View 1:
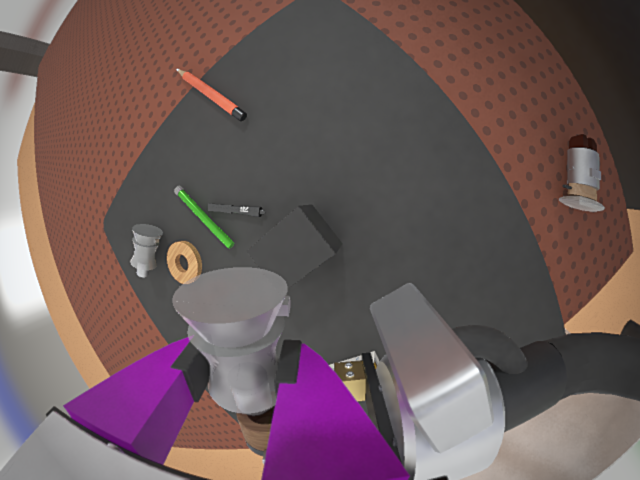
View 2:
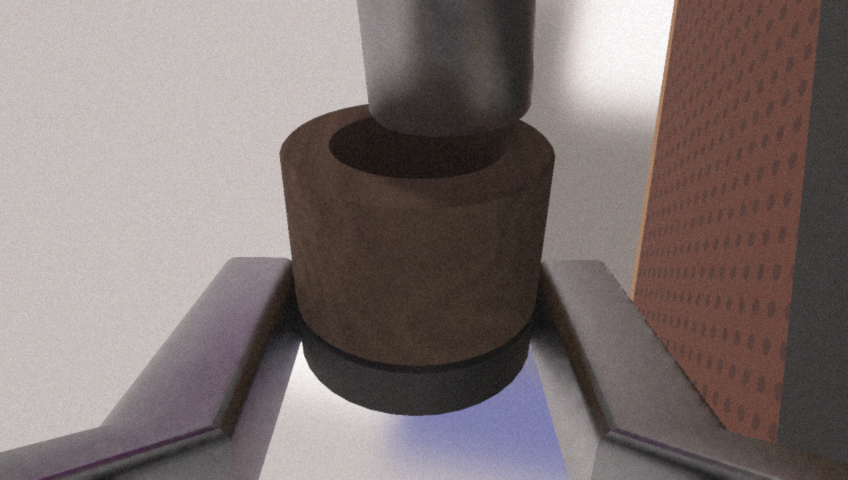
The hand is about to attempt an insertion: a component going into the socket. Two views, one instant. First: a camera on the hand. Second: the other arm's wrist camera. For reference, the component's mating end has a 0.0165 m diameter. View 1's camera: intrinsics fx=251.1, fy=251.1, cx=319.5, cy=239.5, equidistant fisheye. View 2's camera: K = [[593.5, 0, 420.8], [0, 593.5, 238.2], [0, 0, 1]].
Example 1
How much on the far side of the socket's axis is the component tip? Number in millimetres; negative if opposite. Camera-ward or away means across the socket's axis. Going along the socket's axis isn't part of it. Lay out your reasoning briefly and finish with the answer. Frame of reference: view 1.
View 1: leading end at (254, 401), socket at (265, 410)
View 2: leading end at (450, 108), socket at (417, 141)
Let g be the gap along the axis, d the offset away from view 1's camera, and s the offset to the right in view 1
s ≈ -3.9 mm
In view 1 it looks 4.7 mm out along the axis: 0.64 g + 0.77 d + 0.02 s = 4.7
In view 2 it looks 3.4 mm out along the axis: 0.93 g + 0.12 d - 0.34 s = 3.4
Solving: g = 1.6 mm, d = 4.9 mm
Answer: 4.9
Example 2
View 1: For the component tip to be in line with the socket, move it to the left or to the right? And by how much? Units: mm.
3.9 mm right
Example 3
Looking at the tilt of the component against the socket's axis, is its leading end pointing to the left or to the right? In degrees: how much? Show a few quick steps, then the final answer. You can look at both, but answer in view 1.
Leading end at (254, 401)
50 mm back along its center line: (233, 312)
If it were straight, that would be at (236, 307)
The difference has a component of 4.0 px to the left
At about 2.81 px/mm, that's 4.0 / 2.81 = 1.4 mm
Its tail end leans asin(1.4 / 50) = 2° that way, so its leading end points to the right
Answer: 2° right
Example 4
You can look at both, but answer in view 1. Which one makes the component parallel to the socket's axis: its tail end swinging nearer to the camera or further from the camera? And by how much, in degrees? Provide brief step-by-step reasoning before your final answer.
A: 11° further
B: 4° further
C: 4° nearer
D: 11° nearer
If it were straight, the component would be seen about 42° from end-on
It's seen about 38° from end-on
Its tail end leans 42 - 38 = 4° nearer to the camera, so its leading end points further from the camera
Answer: B
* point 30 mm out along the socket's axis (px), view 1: (255, 361)
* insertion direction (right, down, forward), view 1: [0.00, 0.98, 0.21]
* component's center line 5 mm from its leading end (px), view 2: (448, 58)
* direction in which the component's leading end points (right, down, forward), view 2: [0.07, 0.86, 0.51]
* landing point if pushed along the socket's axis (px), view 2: (449, 123)
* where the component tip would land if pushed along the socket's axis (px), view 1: (254, 403)
